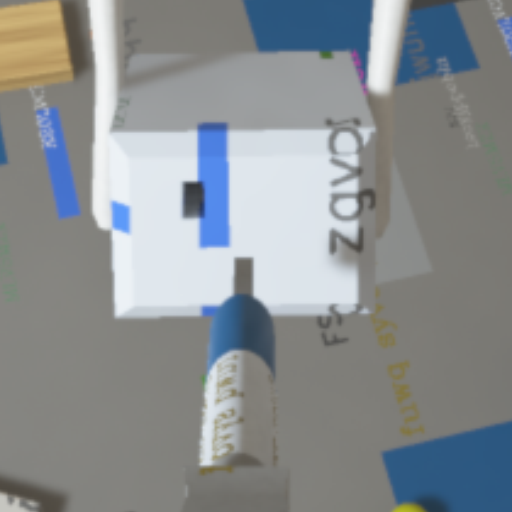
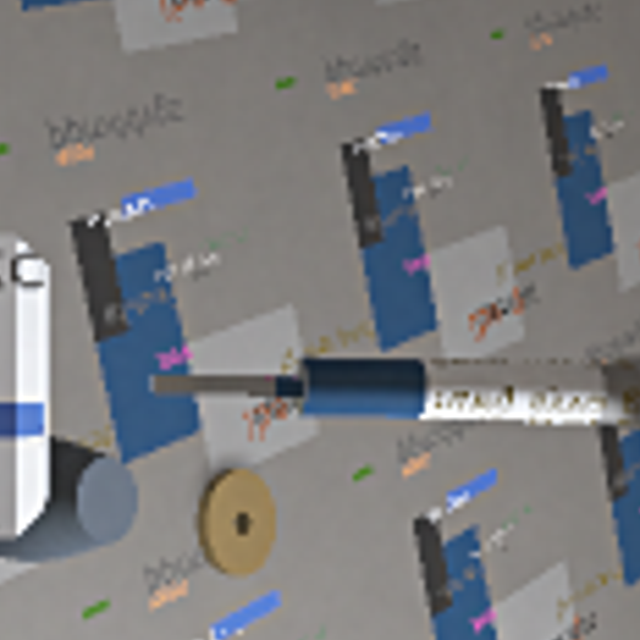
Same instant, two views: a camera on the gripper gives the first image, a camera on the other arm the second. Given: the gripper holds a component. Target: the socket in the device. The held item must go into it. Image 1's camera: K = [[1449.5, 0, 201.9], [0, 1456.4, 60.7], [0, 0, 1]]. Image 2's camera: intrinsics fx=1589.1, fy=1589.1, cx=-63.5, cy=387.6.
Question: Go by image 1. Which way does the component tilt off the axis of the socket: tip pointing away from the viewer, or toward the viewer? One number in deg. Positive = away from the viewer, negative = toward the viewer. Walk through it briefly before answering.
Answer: If it were straight, the component would be seen about 22° from end-on
It's seen about 23° from end-on
Its back end leans 23 - 22 = 1° away from the viewer, so its tip points toward the viewer
=> -1
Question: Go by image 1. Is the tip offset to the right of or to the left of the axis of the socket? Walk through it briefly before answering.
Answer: Tip at [244, 272], socket at [193, 200]
Gap along the axis ≈ 10.6 mm
Pushed straight in, it lands at [243, 234]
Its miss has a component of 51.3 px to the right
Scale that way ≈ 9.63 px/mm
Offset = 51.3 / 9.63 = 5.3 mm
=> right
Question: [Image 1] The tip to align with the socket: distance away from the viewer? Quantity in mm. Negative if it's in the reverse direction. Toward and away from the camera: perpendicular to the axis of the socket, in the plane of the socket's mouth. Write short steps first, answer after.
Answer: Image 1: tip at [244, 272], socket at [193, 200]
Image 2: tip at [152, 383], socket at [42, 439]
Let g be the gap along the axis, d the offset away from image 1's camera, and s the offset to the right in image 1
s ≈ 5.3 mm
In image 1 it looks 6.6 mm out along the axis: 0.33 g + 0.94 d - 0.05 s = 6.6
In image 2 it looks 10.7 mm out along the axis: 1.0 g + 0.04 d = 10.7
Solving: g = 10.6 mm, d = 3.6 mm
=> -3.6
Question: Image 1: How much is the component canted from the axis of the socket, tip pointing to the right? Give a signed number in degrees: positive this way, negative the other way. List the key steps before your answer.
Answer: Tip at [244, 272]
30 mm back along its center line: [239, 425]
If it were straight, that would be at [247, 420]
The difference has a component of 7.2 px to the left
At about 12.99 px/mm, that's 7.2 / 12.99 = 0.6 mm
Its back end leans asin(0.6 / 30) = 1° that way, so its tip points to the right
=> +1
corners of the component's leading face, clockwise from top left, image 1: [235, 257], [252, 257], [252, 287], [235, 287]
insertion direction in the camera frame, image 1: [0.02, -0.24, 0.97]
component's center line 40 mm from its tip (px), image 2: [579, 391]
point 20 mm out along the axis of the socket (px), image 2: [255, 439]
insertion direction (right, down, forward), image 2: [-0.99, 0.00, 0.11]
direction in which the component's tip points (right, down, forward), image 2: [-1.00, -0.02, 0.09]
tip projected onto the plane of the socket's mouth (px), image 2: [43, 383]
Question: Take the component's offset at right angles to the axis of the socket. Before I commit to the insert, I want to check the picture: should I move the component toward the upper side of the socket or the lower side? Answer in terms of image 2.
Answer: Move it toward the lower side in the picture.
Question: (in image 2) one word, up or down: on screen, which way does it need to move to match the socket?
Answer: down
